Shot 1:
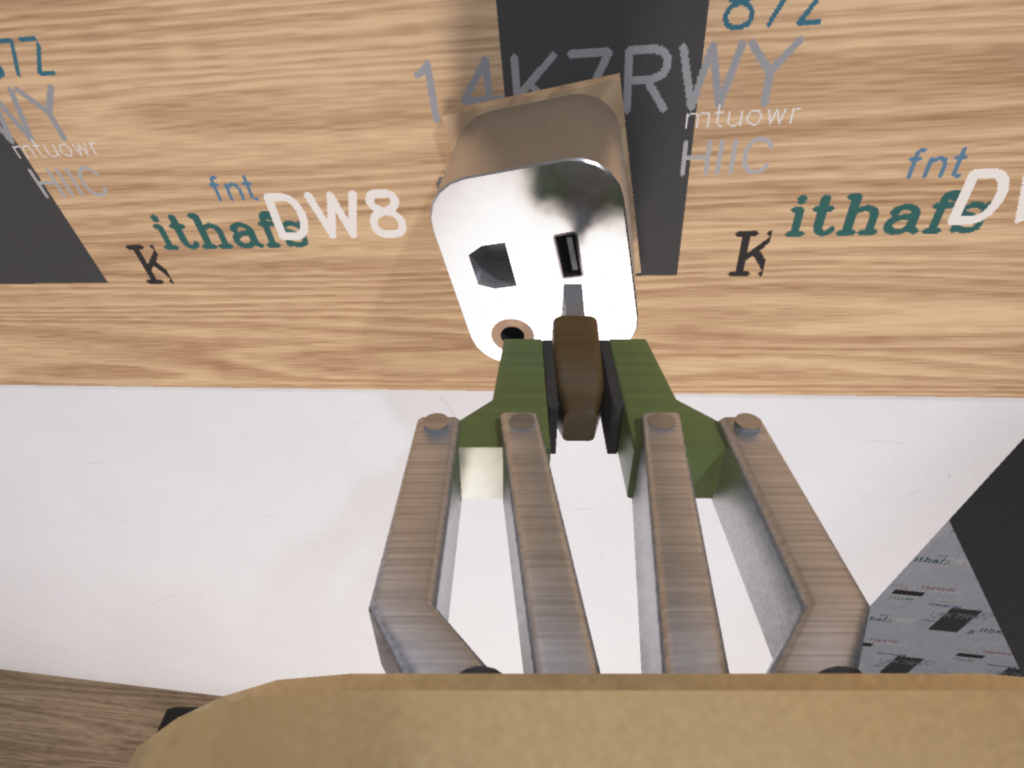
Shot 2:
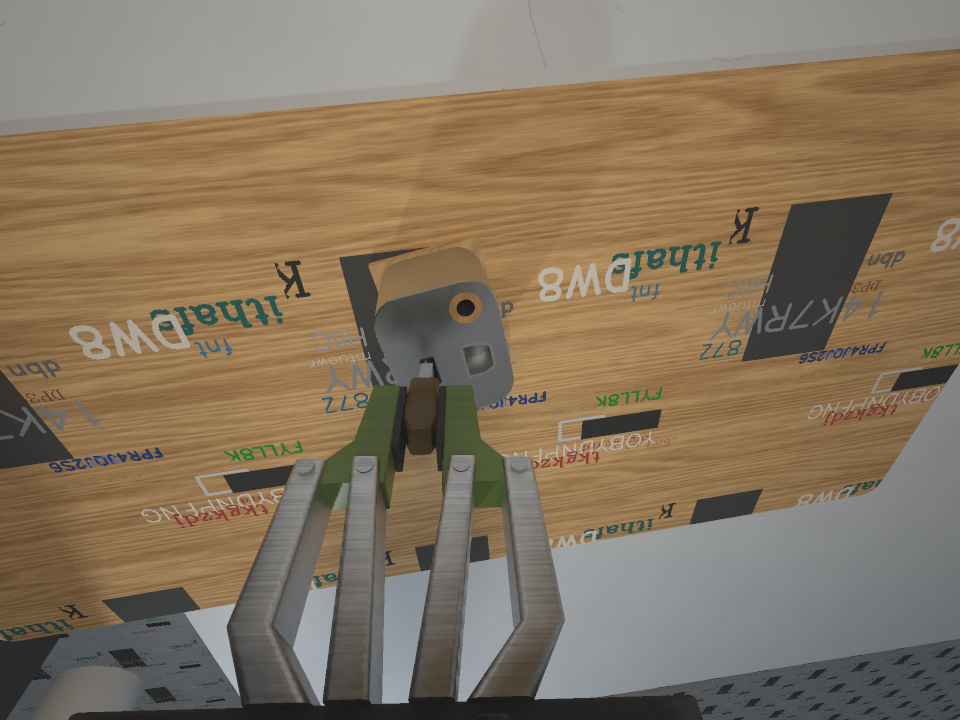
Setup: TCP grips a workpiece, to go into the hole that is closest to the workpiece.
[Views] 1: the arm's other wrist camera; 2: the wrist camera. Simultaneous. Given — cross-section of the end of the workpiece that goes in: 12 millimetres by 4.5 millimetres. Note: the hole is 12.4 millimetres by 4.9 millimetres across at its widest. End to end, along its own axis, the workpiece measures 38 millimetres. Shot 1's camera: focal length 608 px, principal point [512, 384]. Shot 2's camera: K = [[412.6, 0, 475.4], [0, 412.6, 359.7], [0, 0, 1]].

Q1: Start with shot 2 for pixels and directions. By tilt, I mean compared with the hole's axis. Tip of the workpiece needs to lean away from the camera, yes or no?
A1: No
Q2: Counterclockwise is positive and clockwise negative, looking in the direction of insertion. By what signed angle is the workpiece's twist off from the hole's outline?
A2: -13°
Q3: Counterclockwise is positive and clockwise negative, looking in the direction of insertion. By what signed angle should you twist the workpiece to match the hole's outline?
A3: +13°
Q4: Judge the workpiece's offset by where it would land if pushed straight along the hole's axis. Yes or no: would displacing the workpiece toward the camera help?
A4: No
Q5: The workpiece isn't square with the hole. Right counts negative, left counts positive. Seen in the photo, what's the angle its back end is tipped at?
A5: 5°
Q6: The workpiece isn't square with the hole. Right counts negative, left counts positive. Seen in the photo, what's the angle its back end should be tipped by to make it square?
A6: -5°
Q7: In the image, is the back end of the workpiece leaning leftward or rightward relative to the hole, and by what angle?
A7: Leftward, 5°
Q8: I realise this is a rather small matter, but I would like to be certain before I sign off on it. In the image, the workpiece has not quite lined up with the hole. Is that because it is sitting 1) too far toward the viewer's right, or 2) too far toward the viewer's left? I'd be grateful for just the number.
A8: 2
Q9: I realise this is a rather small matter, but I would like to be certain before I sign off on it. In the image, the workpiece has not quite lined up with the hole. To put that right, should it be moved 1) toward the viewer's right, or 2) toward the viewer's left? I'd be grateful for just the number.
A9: 1
